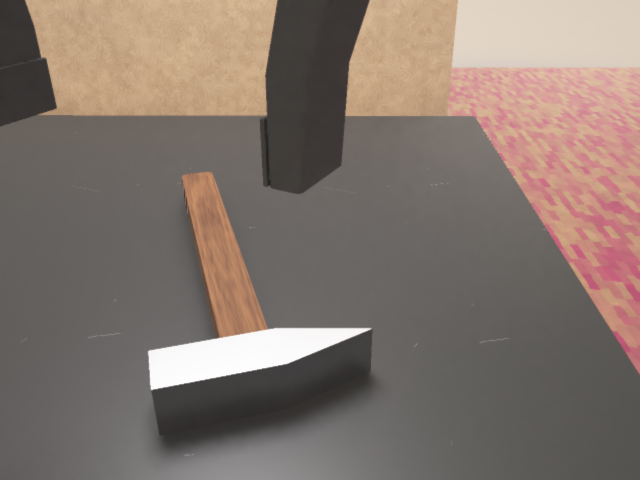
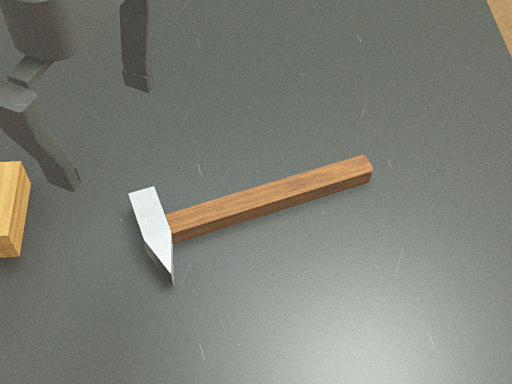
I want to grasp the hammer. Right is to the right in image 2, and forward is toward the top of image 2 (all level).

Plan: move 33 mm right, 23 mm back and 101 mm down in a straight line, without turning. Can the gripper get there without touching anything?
Yes
